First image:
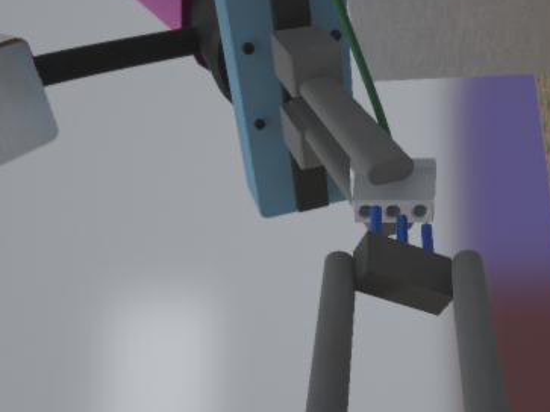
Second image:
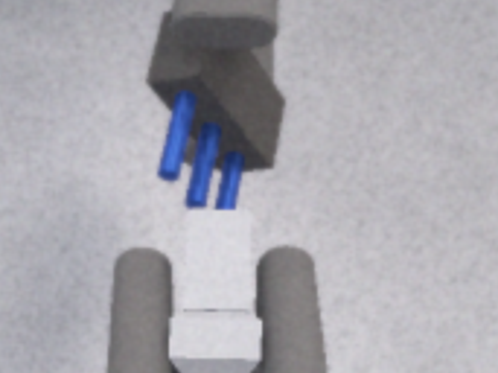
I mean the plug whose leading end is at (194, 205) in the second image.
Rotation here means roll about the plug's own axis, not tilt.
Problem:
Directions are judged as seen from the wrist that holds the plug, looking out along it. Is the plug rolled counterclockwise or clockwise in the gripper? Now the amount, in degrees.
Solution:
Clockwise, 27°

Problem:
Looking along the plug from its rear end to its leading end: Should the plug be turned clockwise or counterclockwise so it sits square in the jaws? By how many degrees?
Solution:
Counterclockwise, 27°

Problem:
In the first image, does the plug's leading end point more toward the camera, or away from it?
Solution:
Away
